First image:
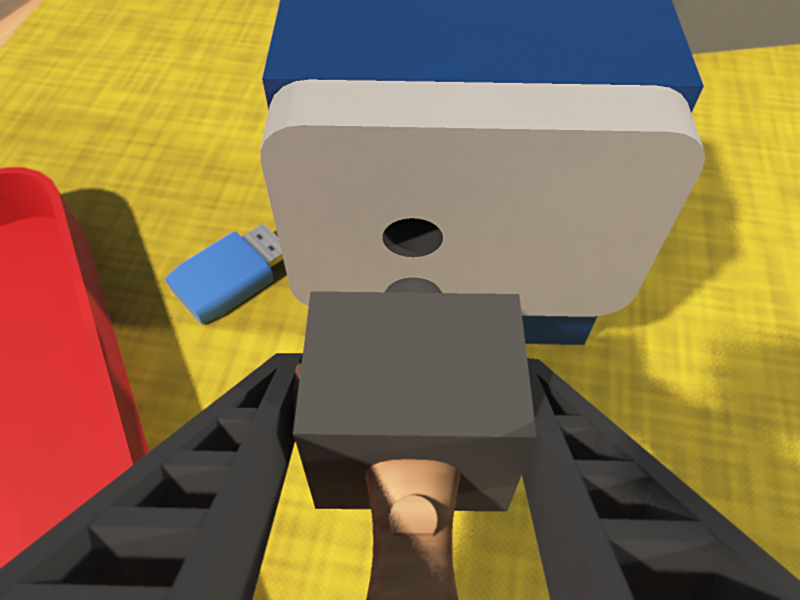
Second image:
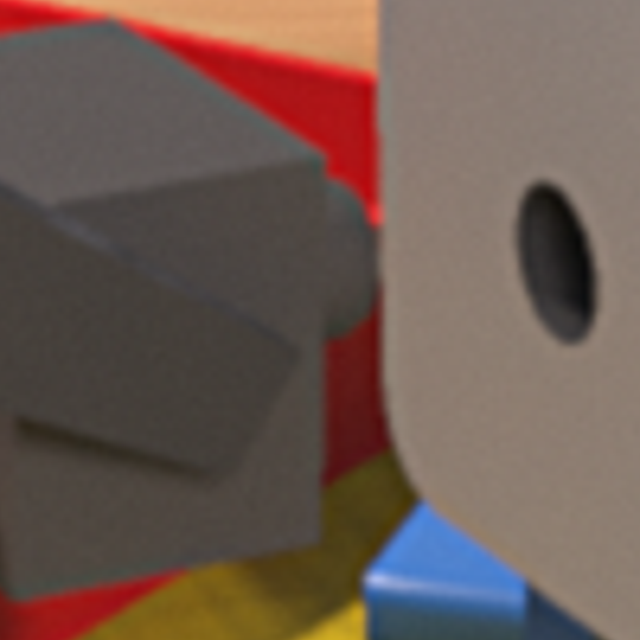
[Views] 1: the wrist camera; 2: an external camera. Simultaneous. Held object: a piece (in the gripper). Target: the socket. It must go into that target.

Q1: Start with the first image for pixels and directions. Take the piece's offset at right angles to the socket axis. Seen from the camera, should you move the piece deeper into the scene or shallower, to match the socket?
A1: Deeper

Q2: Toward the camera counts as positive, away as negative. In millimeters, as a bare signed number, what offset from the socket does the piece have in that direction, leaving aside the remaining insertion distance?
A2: 5

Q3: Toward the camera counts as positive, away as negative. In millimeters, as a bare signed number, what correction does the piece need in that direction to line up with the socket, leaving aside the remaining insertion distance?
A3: -5

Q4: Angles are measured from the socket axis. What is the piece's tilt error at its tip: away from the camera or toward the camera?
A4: The tip is off by 2° away from the camera.

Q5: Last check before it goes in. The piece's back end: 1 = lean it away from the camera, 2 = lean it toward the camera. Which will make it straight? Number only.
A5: 1

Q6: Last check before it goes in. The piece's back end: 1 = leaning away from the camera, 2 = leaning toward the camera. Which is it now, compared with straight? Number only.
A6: 2
